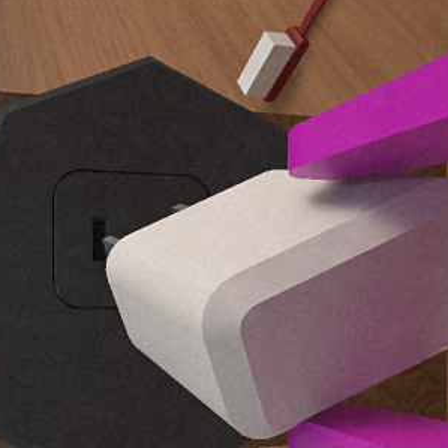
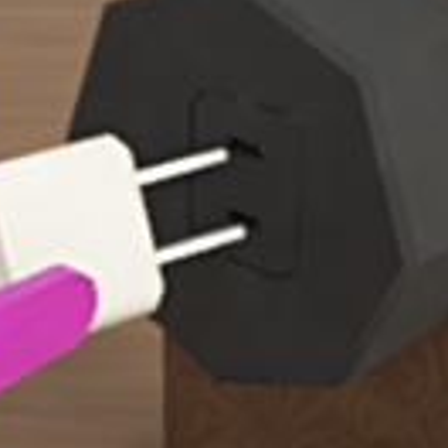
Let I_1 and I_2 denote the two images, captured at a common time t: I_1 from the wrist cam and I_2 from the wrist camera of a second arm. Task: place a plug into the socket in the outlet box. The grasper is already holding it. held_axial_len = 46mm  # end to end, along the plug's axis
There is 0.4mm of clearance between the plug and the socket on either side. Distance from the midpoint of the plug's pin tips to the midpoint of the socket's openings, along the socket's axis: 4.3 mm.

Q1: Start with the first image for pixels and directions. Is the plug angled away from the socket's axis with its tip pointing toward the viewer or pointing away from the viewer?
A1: away
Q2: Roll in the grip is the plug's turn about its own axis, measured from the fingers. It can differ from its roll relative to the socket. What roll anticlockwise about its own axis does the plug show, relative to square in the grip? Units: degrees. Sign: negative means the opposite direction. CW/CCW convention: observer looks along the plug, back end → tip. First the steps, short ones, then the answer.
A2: Across its tip, its midline runs from (139, 221) to (151, 256)
Square in the fingers, that would run from (147, 219) to (143, 257)
So it's rolled about 25° anticlockwise
So: 25
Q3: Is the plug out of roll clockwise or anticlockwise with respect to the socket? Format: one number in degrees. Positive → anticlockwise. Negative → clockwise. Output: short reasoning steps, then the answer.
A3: Across its tip, its midline runs from (139, 221) to (151, 256)
Matched to the socket, that would run from (147, 219) to (143, 257)
So it's rolled about 25° anticlockwise
So: 25
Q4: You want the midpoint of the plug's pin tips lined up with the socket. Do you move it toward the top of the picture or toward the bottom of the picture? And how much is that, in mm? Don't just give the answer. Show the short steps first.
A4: Tip at (145, 238), socket at (134, 240)
Gap along the axis ≈ 4.3 mm
Pushed straight in, it lands at (134, 241)
Its miss has a component of 0.8 px toward the bottom of the picture
Scale that way ≈ 5.8 px/mm
Offset = 0.8 / 5.8 = 0.1 mm
So: up, 0.1 mm
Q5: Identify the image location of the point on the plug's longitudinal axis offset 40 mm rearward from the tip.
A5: (321, 301)
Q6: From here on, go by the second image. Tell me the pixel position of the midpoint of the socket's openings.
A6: (243, 185)
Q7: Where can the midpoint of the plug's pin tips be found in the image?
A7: (225, 193)
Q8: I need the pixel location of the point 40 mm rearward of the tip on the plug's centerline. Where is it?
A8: (8, 258)
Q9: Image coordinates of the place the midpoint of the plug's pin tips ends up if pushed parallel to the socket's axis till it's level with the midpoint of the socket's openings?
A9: (242, 185)
